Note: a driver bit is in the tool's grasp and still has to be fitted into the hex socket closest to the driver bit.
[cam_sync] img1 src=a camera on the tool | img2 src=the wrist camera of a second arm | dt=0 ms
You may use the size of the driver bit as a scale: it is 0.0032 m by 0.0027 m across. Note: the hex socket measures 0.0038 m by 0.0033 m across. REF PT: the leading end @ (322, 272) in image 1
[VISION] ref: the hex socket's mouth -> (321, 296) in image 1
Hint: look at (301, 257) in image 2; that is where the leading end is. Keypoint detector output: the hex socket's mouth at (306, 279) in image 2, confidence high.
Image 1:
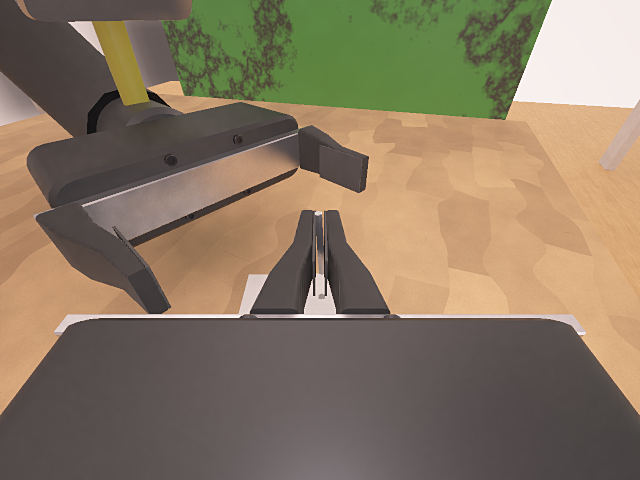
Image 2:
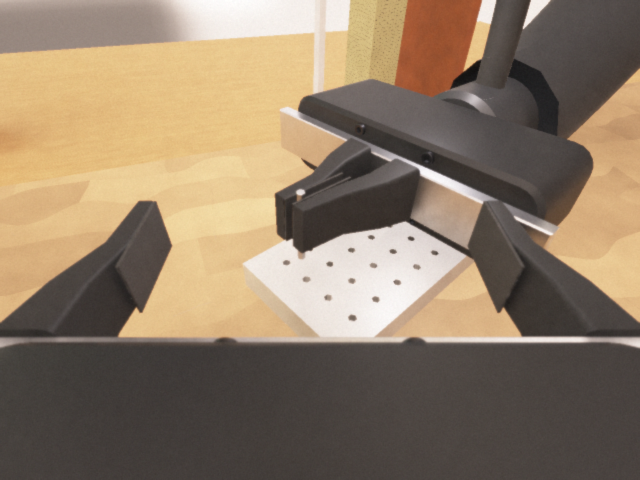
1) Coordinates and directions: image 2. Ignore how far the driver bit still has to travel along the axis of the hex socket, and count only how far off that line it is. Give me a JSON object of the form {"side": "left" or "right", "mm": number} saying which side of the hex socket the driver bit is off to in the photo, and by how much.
{"side": "left", "mm": 2.0}
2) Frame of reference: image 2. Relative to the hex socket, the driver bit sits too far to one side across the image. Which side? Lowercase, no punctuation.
left
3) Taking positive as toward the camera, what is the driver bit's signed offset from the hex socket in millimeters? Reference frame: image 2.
+1.2 mm
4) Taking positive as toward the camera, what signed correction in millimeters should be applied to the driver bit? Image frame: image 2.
-1.2 mm
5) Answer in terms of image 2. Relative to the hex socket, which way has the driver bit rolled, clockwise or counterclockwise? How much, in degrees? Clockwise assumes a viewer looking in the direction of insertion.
Can't tell exactly from this view: probably between 10° clockwise and 28° counterclockwise. A closer look or another angle would help.
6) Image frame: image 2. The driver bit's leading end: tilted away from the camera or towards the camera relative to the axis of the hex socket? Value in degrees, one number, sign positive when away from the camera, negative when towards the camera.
2
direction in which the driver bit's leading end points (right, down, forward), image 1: [0.05, 0.78, 0.62]
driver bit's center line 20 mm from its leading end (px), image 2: (301, 218)
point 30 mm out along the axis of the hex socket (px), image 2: (306, 223)
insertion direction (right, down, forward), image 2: [-0.03, 0.75, 0.66]
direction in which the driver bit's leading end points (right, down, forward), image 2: [-0.02, 0.72, 0.69]
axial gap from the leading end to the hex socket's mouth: 13.9 mm
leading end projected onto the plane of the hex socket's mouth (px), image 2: (301, 281)
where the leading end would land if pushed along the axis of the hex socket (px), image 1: (322, 292)
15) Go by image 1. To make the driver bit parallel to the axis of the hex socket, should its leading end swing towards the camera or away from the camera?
away
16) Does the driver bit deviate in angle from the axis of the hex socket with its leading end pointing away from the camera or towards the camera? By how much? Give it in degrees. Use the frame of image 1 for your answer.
2° towards
